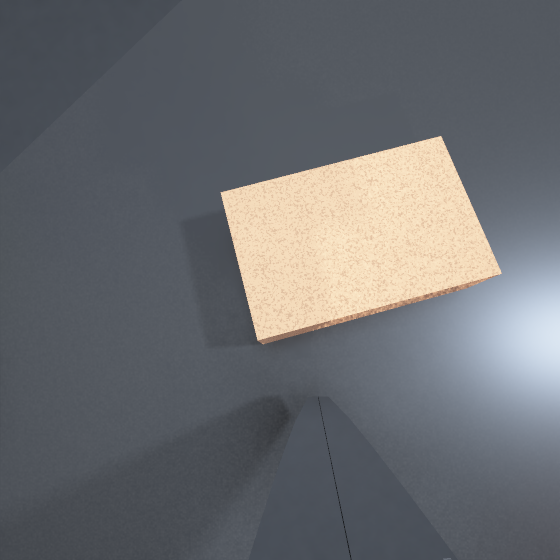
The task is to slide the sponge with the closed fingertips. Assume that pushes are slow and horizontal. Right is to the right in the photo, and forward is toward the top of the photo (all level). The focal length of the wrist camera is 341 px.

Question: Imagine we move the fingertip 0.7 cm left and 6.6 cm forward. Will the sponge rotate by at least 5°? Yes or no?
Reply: Yes

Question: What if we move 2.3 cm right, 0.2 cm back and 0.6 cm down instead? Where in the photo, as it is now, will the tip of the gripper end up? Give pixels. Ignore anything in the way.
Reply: (377, 409)
